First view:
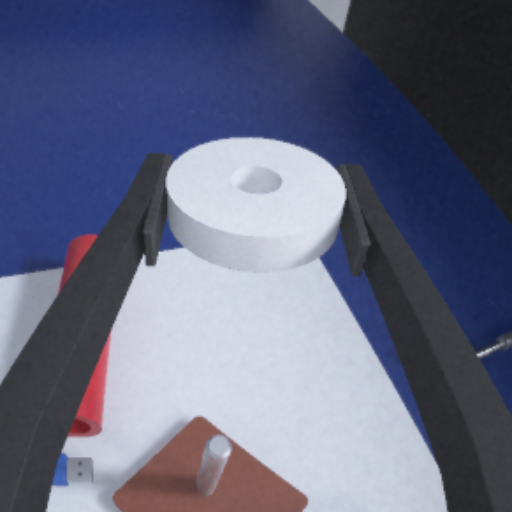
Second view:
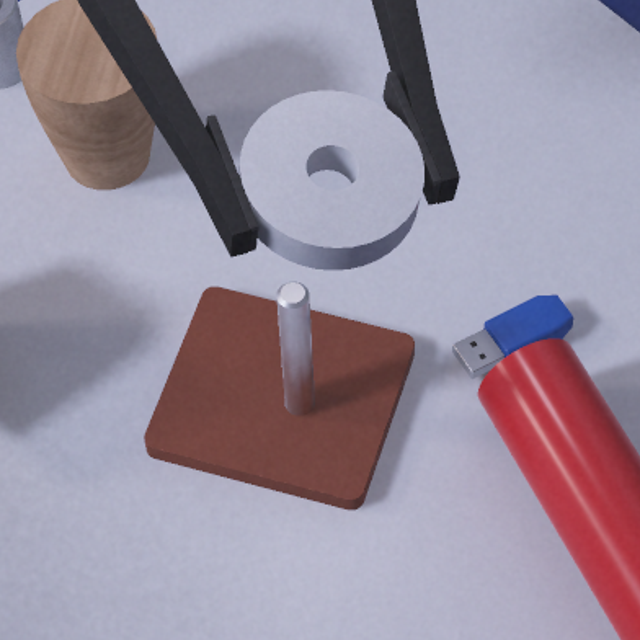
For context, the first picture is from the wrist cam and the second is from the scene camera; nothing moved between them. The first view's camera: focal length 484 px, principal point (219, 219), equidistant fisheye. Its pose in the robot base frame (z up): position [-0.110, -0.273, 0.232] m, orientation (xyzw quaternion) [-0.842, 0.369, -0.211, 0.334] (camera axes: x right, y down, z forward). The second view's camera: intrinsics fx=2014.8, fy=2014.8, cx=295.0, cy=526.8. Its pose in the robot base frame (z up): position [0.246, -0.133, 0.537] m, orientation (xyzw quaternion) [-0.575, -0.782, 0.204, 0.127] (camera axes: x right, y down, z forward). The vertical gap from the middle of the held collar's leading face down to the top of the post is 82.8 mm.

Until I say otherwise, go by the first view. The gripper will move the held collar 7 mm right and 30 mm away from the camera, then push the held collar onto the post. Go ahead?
No. That move goes the wrong way. Swing the held collar's back end 6° right and 5° toward the camera, pivoting on its leading end. Shift the held collar 7 mm right and 30 mm toward the camera. Then guide it straight on.
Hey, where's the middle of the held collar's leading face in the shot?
(253, 214)
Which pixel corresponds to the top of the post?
(219, 445)
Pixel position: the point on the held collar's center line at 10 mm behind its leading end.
(256, 180)
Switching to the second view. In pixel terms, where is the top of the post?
(292, 292)
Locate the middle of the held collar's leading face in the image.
(328, 192)
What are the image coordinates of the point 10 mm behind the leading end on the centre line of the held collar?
(332, 168)
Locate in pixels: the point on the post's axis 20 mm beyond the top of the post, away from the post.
(289, 251)
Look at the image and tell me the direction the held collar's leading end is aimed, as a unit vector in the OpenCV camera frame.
[-0.08, 0.40, 0.92]
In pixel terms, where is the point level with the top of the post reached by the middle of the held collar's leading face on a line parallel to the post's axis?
(335, 377)
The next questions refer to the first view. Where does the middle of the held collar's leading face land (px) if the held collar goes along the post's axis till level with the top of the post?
(218, 371)
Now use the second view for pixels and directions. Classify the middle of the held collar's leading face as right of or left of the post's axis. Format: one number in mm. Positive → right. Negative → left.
+11
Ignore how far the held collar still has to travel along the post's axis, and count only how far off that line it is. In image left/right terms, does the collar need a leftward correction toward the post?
Yes
